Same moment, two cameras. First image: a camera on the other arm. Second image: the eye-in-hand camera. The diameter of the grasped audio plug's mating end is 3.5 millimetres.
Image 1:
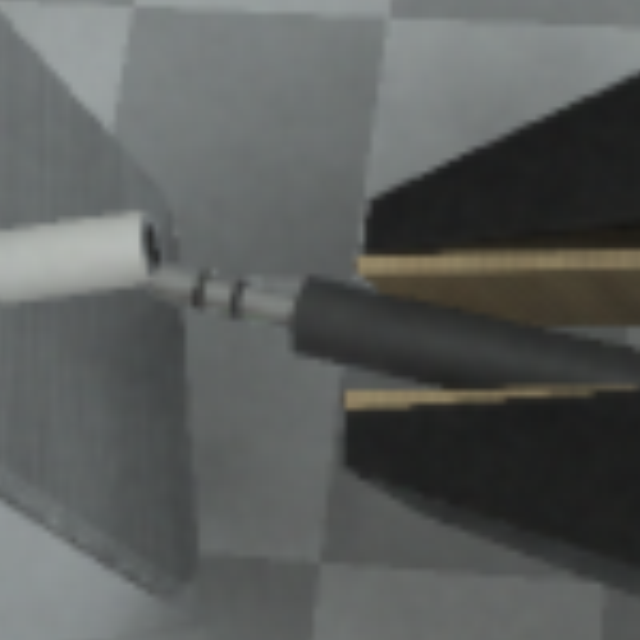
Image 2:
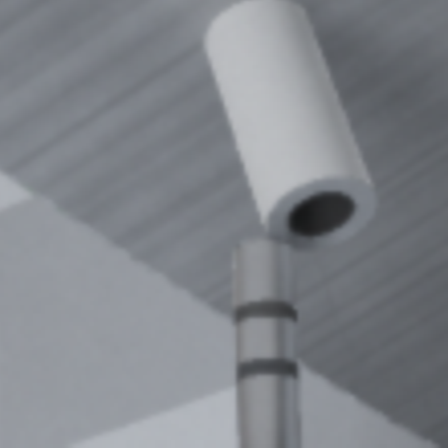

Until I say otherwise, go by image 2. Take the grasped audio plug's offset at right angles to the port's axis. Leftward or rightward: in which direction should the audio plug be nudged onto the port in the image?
Rightward
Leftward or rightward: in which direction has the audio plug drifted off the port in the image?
Leftward
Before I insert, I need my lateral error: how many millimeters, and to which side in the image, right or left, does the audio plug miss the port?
3.7 mm, left
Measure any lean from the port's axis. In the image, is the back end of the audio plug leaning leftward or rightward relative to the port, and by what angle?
Leftward, 15°
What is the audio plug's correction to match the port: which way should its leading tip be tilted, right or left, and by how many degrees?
Left, 15 degrees
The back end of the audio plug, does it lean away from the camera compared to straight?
Yes
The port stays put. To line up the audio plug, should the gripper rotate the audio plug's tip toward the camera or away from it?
Rotate the tip 14° away from the camera.
